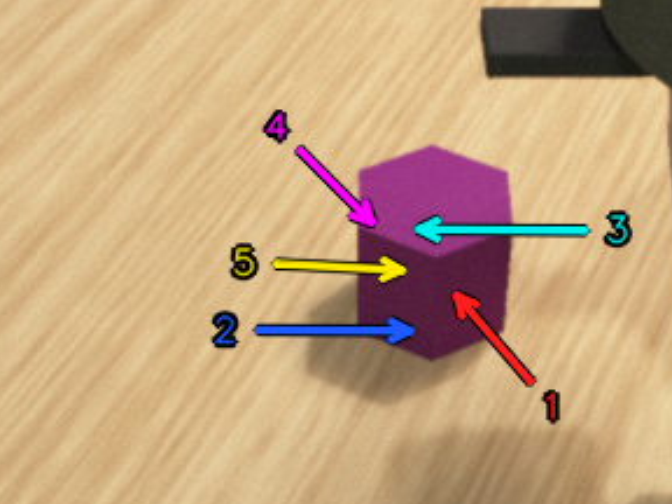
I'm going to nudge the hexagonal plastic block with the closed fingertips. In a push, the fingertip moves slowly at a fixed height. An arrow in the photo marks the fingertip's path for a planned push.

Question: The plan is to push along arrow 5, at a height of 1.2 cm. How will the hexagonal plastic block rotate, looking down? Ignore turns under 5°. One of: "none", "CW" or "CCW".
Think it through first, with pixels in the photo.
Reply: The push goes from (276, 263) to (401, 270).
In the photo, it goes mostly right.
The center of mass is at (432, 252). Projected to the push's height, it's at (431, 270).
The push's line passes through the center of mass.
Pushing right, through the center of mass, slides it with almost no turn.
Answer: none
